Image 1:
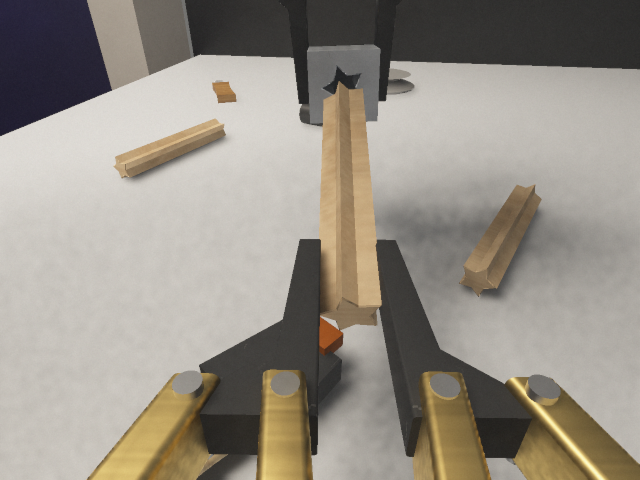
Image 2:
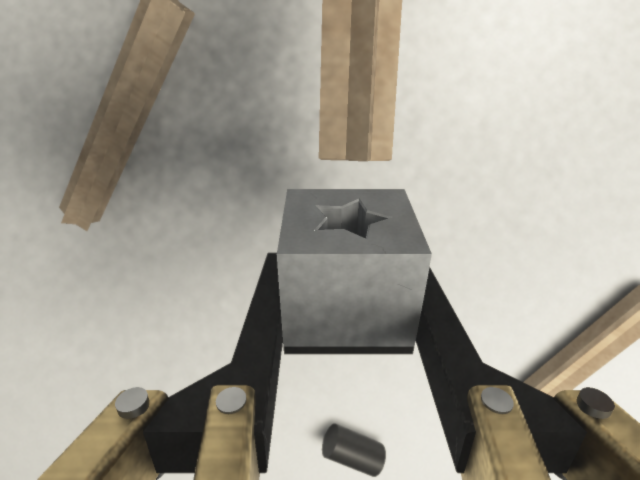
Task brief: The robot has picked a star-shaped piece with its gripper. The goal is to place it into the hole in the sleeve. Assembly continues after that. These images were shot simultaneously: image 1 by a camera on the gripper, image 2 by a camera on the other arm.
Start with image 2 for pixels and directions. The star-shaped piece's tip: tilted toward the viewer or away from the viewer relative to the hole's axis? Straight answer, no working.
toward

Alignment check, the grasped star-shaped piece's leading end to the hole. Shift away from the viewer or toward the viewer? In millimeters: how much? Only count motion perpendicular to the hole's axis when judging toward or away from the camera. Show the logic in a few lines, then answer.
Tip at (351,160), hole at (349,216)
Gap along the axis ≈ 12.5 mm
Pushed straight in, it lands at (349,211)
Its miss has a component of 5.2 px away from the viewer
Scale that way ≈ 2.13 px/mm
Offset = 5.2 / 2.13 = 2.4 mm
So: toward, 2.4 mm

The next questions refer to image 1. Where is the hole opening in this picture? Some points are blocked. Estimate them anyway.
(343,88)

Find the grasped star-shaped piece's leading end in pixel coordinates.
(344,99)

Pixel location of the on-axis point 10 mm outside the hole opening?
(344,92)

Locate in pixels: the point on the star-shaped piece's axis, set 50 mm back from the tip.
(347,182)

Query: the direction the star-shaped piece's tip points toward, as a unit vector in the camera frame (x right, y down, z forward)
[0.02, -0.76, 0.65]

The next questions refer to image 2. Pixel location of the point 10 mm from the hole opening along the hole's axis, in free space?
(351,175)

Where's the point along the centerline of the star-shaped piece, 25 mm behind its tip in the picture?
(357,31)

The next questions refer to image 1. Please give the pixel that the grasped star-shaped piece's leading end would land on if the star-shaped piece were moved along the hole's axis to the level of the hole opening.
(343,93)
